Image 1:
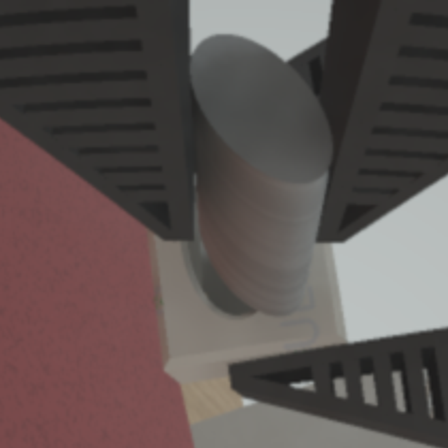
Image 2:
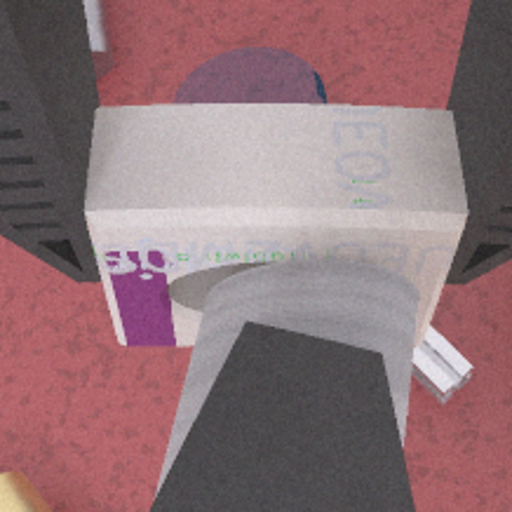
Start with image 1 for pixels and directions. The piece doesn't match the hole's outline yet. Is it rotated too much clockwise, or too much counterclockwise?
It's rotated too much counterclockwise.

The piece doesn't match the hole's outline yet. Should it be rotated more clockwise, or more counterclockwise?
It should be rotated more clockwise.

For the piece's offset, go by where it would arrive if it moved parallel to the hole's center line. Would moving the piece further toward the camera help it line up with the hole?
No

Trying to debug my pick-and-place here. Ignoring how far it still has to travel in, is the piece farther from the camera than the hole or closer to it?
Closer

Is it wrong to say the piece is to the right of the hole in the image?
No

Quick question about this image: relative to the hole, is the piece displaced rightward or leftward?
It's displaced rightward.

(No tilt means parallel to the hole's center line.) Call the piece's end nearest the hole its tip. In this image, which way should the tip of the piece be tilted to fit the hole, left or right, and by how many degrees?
Right, 10 degrees

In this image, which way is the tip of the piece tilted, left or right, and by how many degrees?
Left, 10 degrees

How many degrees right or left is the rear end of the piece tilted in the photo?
10° right.

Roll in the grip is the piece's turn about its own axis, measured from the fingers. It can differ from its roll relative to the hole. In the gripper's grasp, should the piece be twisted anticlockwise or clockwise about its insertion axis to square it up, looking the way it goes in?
Clockwise

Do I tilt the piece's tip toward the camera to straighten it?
No.

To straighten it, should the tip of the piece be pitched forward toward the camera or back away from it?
The tip should be pitched back away from the camera.

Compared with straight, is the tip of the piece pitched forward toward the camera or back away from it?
The tip is pitched forward toward the camera.
